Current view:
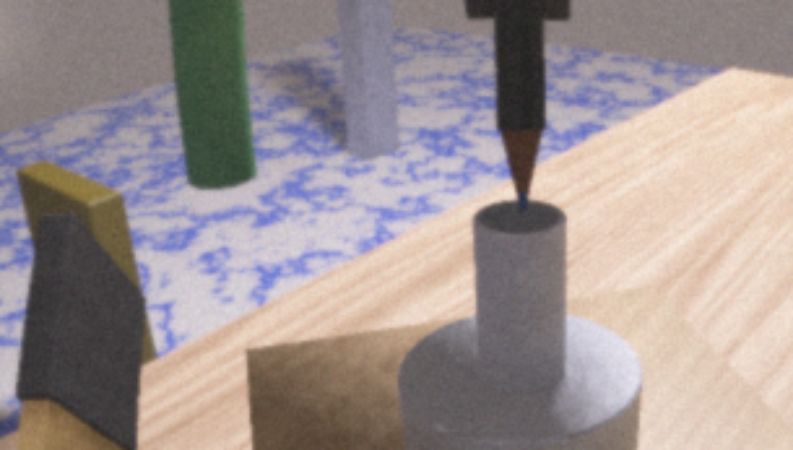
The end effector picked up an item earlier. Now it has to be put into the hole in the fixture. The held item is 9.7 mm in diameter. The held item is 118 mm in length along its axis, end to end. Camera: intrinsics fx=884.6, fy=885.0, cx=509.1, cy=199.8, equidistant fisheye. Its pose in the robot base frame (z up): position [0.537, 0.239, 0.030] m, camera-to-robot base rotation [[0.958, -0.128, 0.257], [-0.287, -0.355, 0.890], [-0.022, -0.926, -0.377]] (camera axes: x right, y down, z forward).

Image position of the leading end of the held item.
(523, 211)
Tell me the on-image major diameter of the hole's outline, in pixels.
81 px
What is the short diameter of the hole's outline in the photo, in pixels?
32 px
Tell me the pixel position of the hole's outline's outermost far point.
(519, 200)
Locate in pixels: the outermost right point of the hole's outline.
(560, 215)
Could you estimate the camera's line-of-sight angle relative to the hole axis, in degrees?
67°
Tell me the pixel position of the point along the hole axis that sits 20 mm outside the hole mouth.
(517, 115)
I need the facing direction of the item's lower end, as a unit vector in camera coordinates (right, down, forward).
[0.02, 0.99, 0.10]
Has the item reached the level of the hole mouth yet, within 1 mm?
yes
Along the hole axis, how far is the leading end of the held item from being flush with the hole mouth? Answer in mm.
0 mm
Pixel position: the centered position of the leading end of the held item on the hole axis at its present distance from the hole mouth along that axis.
(519, 214)
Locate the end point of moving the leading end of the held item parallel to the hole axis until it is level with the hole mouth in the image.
(523, 212)
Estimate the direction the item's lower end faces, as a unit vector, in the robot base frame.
[-0.08, -0.27, -0.96]
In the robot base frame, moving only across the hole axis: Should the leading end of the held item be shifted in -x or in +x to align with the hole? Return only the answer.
-x
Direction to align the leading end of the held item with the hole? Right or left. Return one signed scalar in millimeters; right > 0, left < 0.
-1
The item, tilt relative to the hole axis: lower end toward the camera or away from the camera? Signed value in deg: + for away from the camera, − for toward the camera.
-16
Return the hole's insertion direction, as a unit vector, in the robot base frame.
[0.00, 0.00, -1.00]
